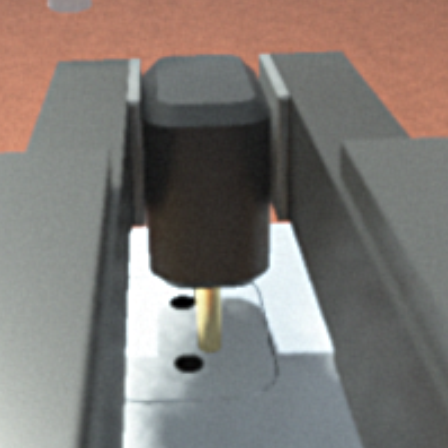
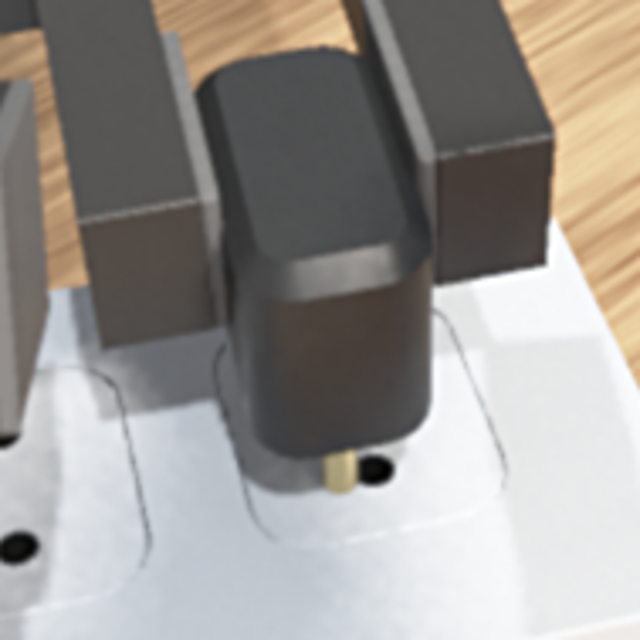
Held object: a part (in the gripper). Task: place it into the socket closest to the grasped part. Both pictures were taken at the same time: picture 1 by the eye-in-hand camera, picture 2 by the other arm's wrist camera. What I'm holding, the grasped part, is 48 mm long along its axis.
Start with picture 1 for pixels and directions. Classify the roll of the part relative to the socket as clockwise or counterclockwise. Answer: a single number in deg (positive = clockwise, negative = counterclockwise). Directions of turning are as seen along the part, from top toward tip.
1.2
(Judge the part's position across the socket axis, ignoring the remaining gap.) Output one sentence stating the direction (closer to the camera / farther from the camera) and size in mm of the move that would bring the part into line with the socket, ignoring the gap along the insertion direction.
Move it 1.3 mm closer to the camera.
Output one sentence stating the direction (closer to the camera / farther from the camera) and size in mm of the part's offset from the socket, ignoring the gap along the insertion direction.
The part is 1.3 mm farther from the camera.
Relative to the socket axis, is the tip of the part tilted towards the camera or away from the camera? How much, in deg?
towards, 5.9°
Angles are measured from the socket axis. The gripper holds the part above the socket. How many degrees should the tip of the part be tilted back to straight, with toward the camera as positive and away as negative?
-5.9°
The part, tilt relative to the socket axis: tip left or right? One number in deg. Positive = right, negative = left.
0.8
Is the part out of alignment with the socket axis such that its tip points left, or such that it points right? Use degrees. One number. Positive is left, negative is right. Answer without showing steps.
-0.8
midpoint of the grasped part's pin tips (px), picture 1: (206, 321)
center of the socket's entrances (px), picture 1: (185, 331)
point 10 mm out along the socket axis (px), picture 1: (185, 286)
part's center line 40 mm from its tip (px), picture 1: (202, 119)
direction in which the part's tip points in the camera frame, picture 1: [0.03, 0.94, 0.34]
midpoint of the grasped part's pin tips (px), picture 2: (324, 421)
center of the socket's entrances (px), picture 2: (354, 415)
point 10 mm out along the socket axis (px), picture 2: (350, 358)
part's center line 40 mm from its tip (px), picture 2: (310, 197)
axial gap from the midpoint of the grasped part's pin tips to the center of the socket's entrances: 1.3 mm
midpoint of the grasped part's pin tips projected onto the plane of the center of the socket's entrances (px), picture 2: (325, 428)
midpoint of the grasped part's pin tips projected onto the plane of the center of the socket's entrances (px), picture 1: (206, 326)
